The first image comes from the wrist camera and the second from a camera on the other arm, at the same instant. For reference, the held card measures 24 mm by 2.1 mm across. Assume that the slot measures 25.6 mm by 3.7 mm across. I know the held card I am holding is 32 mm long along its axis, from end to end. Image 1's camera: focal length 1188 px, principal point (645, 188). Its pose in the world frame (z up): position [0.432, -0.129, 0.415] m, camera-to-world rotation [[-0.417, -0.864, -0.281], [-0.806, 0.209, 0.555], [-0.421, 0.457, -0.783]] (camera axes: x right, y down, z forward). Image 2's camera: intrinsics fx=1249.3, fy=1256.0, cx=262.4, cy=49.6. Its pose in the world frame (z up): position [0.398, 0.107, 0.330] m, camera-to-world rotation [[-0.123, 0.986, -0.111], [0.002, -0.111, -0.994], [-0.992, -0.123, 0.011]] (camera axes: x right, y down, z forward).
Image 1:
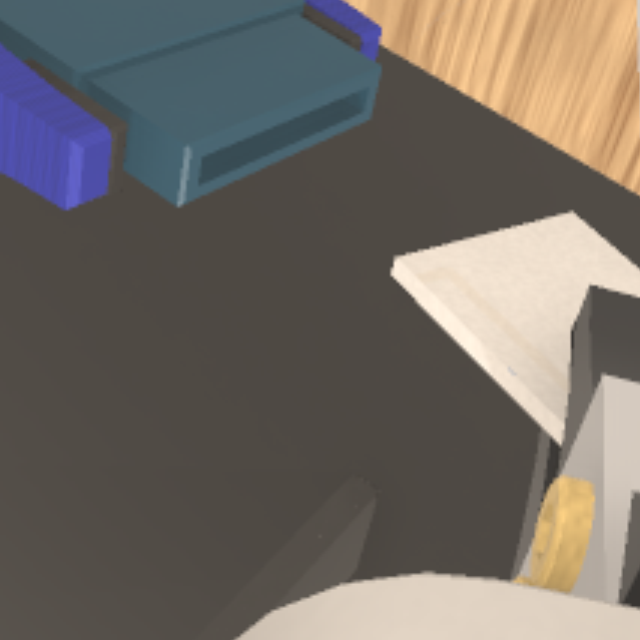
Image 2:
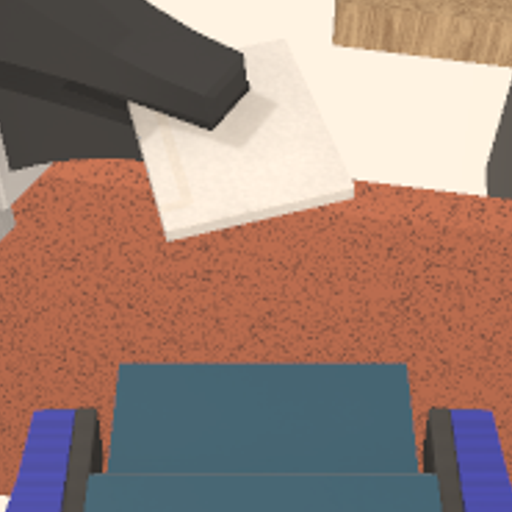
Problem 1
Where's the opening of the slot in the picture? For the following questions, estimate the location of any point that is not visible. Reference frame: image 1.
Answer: (290, 132)

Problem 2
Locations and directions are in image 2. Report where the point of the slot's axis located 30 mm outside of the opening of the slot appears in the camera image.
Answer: (262, 181)

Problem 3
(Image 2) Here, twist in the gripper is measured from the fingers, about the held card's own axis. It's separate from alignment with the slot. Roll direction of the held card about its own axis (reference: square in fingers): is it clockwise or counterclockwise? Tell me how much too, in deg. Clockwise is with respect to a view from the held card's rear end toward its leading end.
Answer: 0°

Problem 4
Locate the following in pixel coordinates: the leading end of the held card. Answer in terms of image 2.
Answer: (261, 214)

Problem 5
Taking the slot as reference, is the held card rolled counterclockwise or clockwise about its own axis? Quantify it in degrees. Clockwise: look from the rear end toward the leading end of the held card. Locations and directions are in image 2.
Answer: 3° clockwise

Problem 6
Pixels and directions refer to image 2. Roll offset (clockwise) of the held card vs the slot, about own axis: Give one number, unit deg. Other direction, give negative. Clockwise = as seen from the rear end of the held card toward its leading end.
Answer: +3

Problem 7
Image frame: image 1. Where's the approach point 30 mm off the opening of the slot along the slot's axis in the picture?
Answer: (508, 274)

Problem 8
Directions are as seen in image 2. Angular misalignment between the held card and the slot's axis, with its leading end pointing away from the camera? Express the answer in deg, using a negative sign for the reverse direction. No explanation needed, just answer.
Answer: -1

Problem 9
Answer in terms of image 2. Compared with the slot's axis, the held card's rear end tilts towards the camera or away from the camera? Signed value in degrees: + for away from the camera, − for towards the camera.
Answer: +1

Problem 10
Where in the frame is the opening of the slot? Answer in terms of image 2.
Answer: (262, 383)

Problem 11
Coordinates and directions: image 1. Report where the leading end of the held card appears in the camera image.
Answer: (486, 239)

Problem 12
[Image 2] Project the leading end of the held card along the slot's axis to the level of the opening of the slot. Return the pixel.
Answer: (261, 397)

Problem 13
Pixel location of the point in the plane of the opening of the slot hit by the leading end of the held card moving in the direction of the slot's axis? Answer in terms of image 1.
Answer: (292, 115)

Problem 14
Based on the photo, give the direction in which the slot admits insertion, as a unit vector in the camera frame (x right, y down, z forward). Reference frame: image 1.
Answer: [-0.83, -0.50, 0.26]

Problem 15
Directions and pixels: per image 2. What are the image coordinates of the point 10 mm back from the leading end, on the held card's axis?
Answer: (241, 161)

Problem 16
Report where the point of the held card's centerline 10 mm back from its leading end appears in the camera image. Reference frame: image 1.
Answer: (549, 298)

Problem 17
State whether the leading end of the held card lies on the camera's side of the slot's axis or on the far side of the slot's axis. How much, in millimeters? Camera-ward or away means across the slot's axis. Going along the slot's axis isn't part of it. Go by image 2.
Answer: 2.3 mm to the far side

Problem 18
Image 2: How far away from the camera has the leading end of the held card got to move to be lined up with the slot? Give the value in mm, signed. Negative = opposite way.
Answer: -2.3

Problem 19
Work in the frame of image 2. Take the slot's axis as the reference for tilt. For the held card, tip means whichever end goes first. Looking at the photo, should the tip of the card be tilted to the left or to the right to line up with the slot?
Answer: To the left.

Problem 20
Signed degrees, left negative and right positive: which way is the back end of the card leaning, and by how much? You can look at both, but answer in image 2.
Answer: -15°
